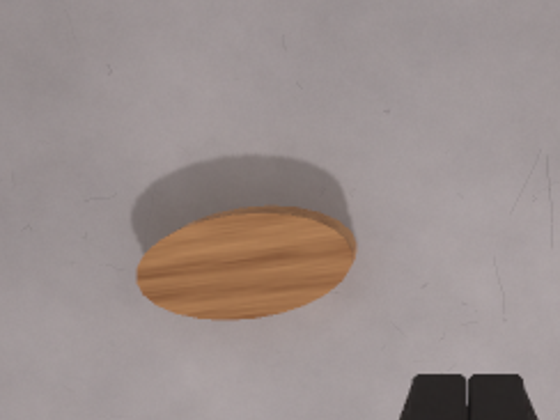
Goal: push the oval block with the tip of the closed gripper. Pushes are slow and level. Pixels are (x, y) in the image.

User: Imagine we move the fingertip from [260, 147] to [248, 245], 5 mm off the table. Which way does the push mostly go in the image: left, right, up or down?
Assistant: down

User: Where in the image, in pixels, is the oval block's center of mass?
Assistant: [248, 262]

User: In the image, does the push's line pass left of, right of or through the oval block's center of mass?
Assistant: Through it

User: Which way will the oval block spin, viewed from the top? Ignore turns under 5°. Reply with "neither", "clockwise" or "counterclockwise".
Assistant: neither
